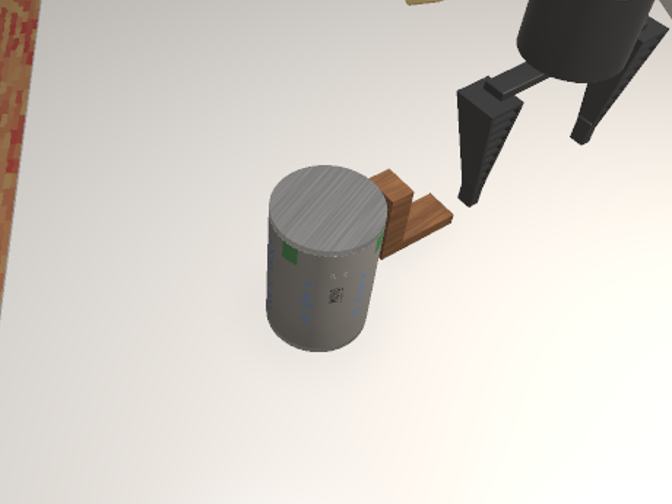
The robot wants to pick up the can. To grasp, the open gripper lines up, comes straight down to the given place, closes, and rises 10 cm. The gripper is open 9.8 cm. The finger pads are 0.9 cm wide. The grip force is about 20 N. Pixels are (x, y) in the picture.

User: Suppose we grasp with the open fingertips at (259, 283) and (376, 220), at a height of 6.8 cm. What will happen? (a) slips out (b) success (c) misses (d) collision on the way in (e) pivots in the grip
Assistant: b
